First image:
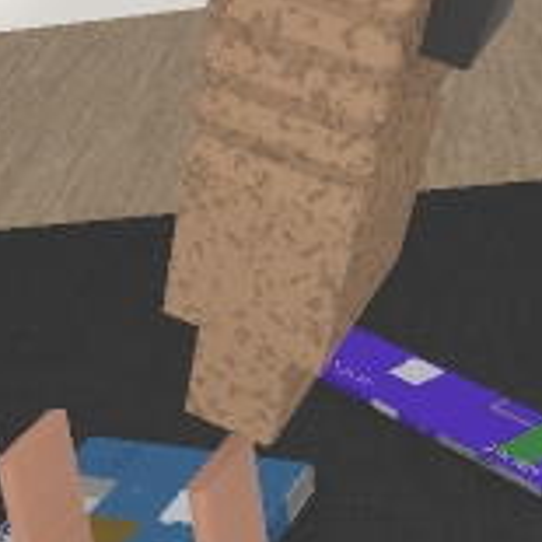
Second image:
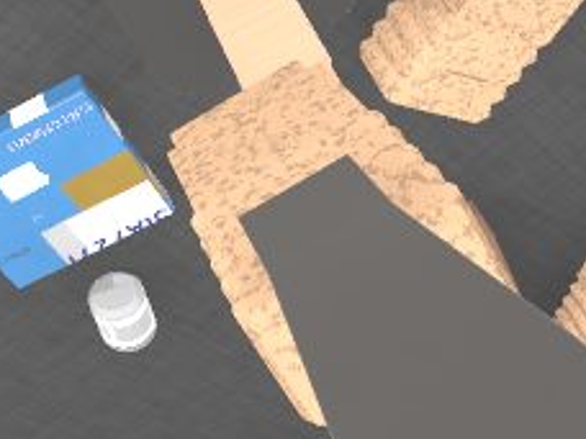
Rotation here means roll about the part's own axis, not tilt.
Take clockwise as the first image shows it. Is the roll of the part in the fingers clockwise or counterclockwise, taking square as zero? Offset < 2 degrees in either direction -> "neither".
neither

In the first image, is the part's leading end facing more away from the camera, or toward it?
Away
